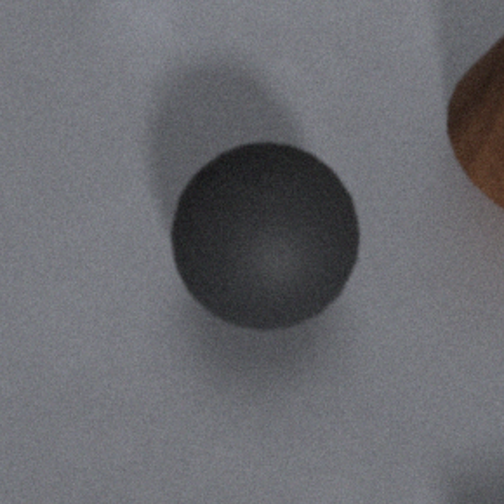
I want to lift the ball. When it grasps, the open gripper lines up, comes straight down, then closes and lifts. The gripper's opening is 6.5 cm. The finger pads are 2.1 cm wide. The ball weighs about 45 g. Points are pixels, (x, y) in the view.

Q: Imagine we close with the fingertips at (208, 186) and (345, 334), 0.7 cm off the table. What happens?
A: It's held firmly, and lifts cleanly.
